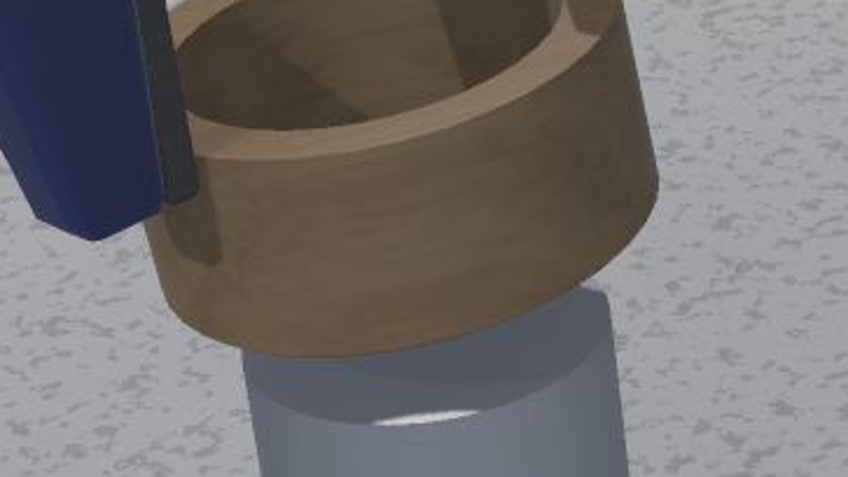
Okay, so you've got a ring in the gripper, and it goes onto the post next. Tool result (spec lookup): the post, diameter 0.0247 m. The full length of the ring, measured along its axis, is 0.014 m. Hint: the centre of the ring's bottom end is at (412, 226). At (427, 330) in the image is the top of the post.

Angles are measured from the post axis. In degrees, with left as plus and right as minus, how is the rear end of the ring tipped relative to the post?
+5°
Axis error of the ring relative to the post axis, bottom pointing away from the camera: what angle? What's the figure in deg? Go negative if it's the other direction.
0
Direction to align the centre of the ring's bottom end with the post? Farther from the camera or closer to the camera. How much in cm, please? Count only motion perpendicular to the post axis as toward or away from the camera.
0.03 cm farther
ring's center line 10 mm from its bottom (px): (379, 93)
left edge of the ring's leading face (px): (162, 282)
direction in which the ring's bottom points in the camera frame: [0.13, 0.88, 0.46]
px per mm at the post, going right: 15.1
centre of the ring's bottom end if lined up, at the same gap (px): (412, 225)
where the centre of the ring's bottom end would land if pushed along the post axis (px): (427, 332)
